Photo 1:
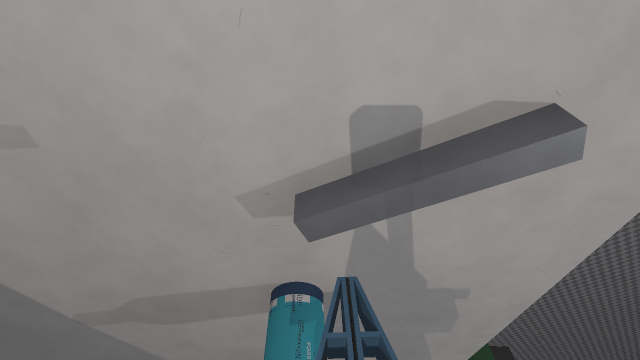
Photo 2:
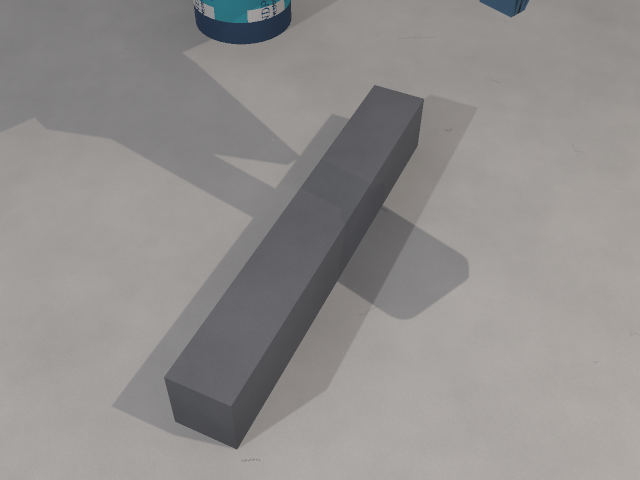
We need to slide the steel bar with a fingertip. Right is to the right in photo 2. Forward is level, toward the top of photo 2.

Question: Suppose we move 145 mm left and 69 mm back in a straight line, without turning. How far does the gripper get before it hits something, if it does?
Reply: All the way
